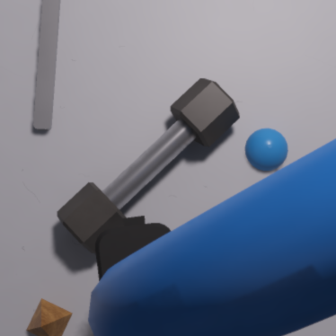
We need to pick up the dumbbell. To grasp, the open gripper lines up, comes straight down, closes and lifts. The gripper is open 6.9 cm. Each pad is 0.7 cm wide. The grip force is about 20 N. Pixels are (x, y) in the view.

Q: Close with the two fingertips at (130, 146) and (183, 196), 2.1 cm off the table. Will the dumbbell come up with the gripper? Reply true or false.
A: true
